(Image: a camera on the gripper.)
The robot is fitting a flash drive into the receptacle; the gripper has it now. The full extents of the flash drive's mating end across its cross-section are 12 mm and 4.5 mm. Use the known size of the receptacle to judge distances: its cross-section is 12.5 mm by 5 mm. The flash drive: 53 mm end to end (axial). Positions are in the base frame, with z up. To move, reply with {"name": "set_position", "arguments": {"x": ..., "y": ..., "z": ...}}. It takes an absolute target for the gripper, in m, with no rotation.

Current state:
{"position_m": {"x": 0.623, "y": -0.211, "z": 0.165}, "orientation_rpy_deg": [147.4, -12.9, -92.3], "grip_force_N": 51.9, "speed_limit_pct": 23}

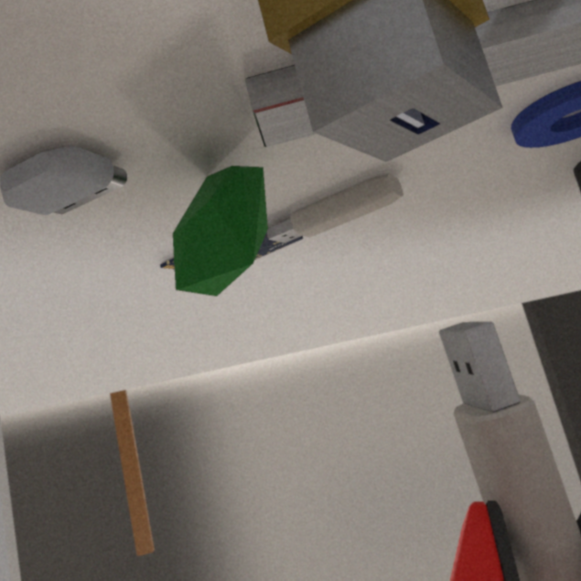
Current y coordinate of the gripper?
-0.211 m
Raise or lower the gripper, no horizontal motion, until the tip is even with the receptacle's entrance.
{"name": "set_position", "arguments": {"x": 0.623, "y": -0.211, "z": 0.124}}
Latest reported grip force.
51.9 N
